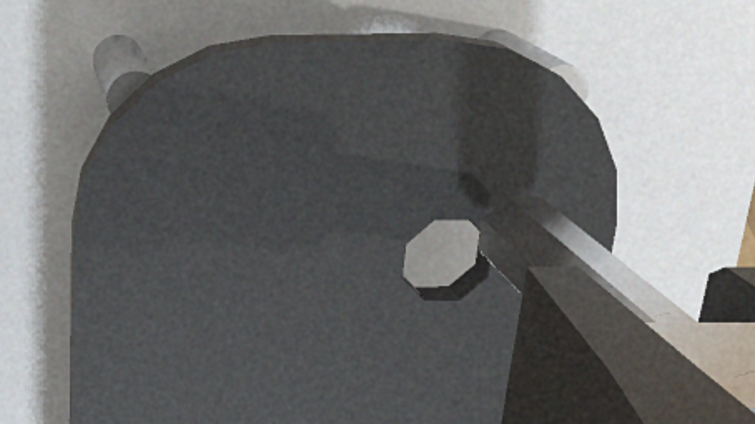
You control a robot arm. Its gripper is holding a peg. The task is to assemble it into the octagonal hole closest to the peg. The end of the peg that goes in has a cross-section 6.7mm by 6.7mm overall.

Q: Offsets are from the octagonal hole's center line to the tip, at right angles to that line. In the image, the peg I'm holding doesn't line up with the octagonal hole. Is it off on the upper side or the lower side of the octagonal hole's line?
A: upper
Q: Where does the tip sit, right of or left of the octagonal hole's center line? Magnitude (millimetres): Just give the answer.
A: 4 mm right
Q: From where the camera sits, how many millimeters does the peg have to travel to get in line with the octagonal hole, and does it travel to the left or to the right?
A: 4 mm, to the left
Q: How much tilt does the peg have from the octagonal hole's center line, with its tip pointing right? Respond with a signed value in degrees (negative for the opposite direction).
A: 0.0
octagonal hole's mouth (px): [447, 260]
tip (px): [518, 233]
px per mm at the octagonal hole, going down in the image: 10.4
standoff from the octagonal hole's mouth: 5 mm
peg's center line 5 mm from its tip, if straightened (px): [542, 255]
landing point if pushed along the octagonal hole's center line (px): [498, 215]
